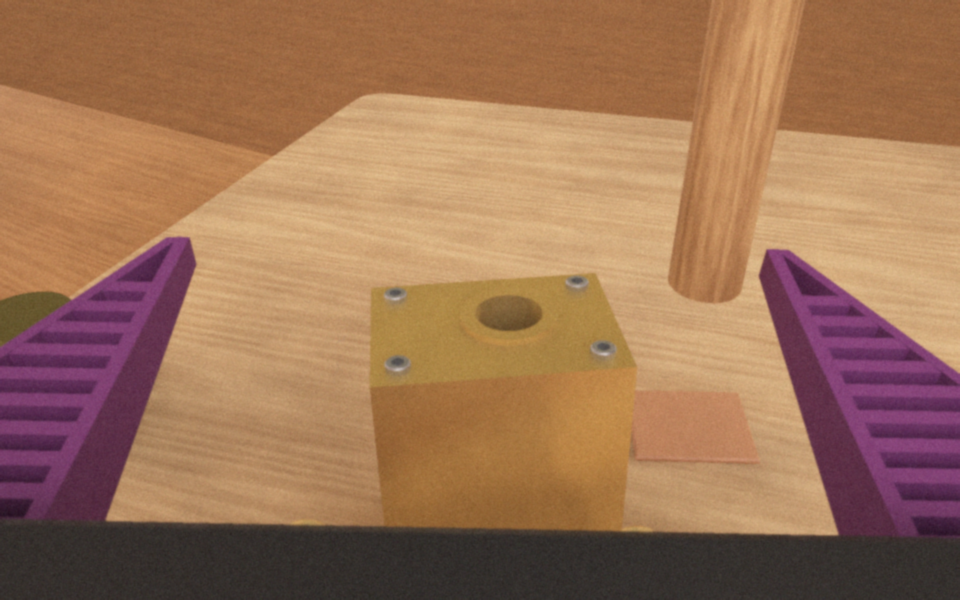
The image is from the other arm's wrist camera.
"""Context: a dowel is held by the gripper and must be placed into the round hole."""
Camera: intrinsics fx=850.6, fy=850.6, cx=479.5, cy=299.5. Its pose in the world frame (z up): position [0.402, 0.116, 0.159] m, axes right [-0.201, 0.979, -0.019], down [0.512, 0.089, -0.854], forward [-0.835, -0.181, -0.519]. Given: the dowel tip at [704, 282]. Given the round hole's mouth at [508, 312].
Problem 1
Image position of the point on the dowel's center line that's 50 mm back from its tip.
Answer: [754, 19]

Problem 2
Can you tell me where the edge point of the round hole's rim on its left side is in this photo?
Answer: [475, 310]

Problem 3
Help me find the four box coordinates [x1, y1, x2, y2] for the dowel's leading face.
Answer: [668, 263, 741, 303]

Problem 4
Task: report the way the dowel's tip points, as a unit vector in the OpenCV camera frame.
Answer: [-0.01, 0.83, 0.56]

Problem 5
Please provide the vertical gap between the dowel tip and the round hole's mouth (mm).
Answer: 13 mm

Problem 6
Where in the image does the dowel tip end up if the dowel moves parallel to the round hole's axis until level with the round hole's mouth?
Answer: [696, 338]

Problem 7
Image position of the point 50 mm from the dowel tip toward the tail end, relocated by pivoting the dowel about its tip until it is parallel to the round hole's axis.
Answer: [741, 16]

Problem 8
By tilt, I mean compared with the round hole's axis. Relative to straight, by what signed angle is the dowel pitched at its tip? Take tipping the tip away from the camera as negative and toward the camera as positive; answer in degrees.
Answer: -2°

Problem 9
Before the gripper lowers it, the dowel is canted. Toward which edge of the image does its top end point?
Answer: Right

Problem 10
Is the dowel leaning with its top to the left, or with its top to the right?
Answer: Top to the right

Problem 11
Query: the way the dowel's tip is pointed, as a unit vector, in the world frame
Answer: [-0.04, -0.04, -1.00]

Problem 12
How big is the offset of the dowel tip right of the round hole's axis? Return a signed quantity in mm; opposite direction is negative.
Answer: 39

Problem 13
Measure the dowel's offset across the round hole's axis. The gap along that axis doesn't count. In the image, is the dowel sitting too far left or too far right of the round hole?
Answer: Right

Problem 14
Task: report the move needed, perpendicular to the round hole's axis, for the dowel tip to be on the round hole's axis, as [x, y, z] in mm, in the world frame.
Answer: [-3.3, -38.8, 0.0]

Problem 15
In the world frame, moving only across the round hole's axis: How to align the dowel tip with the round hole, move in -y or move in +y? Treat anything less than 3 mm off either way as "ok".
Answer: -y

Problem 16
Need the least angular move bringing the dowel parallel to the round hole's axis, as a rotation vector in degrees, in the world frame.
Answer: [2, -2, 0]

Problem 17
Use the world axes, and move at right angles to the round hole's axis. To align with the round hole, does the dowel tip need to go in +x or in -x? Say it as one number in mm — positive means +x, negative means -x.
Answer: -3

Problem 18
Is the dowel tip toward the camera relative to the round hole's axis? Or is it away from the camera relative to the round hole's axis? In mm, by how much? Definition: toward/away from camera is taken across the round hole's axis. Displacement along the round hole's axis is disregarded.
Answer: Toward, 5 mm

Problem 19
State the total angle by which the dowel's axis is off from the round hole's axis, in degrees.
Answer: 3 deg
